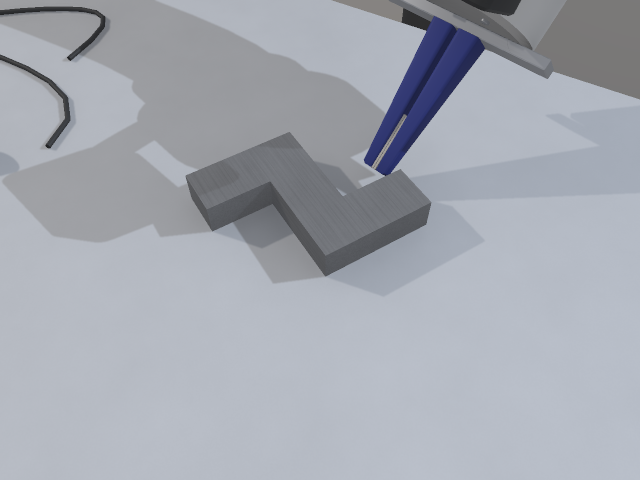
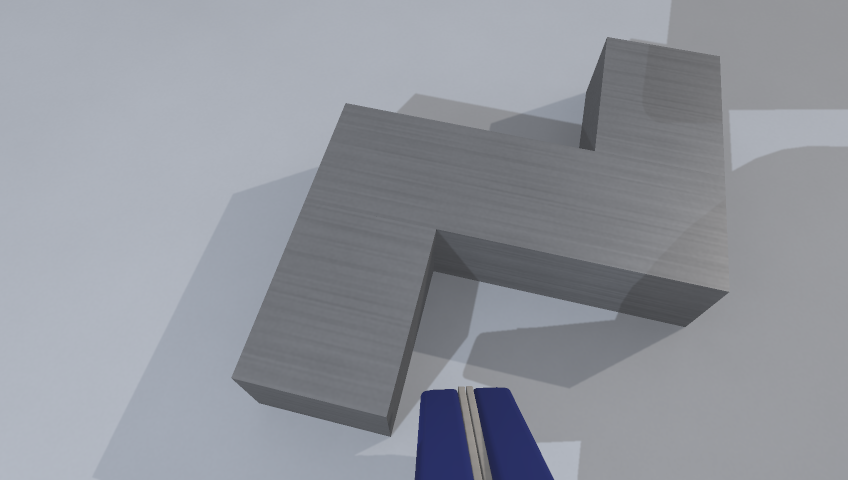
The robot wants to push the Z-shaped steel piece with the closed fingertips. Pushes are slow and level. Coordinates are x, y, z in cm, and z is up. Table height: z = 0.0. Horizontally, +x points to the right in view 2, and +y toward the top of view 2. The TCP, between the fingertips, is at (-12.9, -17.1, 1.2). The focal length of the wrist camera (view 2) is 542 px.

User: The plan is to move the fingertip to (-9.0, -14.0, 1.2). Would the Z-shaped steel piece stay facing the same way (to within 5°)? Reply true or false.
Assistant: false

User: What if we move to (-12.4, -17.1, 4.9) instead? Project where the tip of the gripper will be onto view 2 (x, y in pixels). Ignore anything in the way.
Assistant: (525, 330)

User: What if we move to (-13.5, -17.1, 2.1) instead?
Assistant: (431, 386)

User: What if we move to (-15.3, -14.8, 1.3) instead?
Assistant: (340, 280)
